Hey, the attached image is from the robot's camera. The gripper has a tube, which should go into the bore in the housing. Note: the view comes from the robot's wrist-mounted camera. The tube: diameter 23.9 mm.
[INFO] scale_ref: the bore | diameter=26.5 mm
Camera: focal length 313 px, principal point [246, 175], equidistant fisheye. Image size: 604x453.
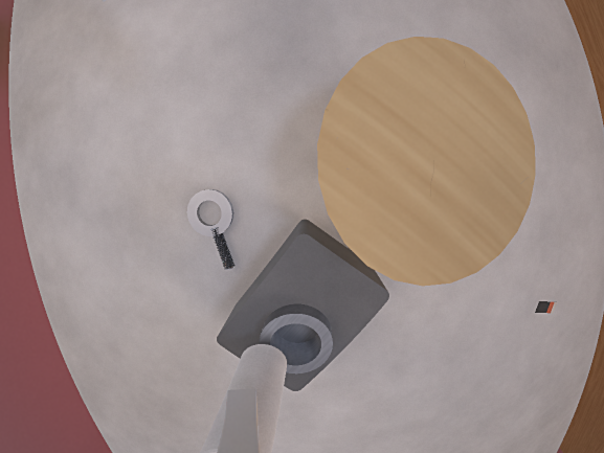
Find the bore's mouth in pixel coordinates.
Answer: [295, 345]

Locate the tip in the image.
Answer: [263, 363]

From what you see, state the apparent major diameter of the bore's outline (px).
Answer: 52 px

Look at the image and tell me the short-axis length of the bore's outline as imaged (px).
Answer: 42 px

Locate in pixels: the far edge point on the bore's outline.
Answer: [291, 365]

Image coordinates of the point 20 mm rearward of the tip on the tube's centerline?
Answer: [257, 386]

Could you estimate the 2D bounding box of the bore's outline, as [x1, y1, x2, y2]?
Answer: [269, 323, 321, 365]

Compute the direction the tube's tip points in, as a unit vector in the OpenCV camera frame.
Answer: [0.19, -0.02, 0.98]

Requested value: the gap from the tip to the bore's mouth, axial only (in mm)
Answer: 5 mm

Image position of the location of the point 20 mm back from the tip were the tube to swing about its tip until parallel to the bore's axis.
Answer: [257, 386]

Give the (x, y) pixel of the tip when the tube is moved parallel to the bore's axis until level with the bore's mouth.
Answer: [265, 357]

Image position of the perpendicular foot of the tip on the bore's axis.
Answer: [295, 351]

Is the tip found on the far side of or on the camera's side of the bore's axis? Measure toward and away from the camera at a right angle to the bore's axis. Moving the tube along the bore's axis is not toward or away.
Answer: far side

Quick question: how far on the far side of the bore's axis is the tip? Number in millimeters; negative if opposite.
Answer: 11

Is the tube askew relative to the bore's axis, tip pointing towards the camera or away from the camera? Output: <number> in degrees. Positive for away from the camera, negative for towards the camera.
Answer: 0

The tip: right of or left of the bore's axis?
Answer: left
